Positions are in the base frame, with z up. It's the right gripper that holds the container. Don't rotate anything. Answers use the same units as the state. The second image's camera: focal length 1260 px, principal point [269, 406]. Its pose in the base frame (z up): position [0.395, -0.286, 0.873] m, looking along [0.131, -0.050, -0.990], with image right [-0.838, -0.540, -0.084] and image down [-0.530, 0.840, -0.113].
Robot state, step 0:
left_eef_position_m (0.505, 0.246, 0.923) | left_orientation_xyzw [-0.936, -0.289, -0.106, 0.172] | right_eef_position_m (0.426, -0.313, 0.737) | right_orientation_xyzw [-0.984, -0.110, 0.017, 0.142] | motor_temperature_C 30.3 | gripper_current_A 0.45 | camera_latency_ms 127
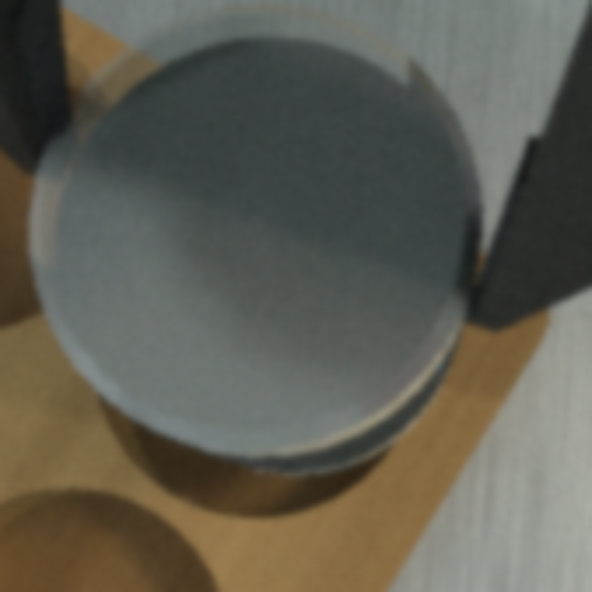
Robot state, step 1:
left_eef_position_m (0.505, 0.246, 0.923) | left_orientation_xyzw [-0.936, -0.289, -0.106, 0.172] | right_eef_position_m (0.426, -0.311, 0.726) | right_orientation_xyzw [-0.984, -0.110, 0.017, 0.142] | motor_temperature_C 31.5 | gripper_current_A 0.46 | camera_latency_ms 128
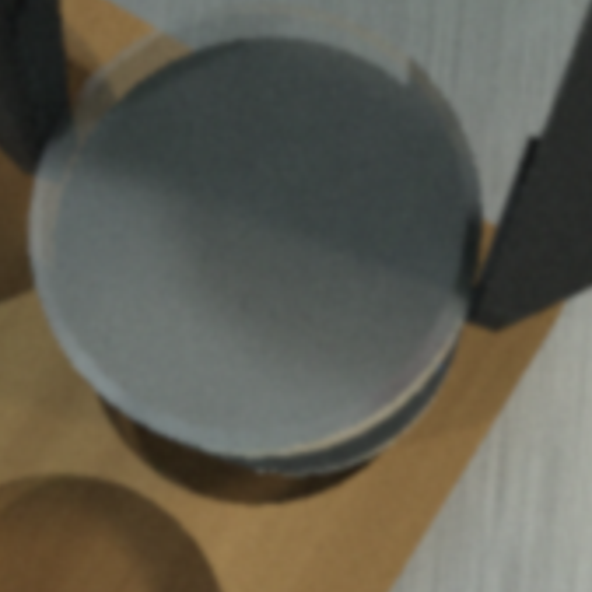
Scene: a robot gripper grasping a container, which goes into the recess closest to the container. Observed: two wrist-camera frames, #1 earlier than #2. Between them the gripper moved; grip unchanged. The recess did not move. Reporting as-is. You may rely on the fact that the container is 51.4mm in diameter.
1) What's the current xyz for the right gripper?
(0.426, -0.311, 0.726)
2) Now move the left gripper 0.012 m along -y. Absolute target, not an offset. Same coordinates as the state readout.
(0.505, 0.234, 0.923)
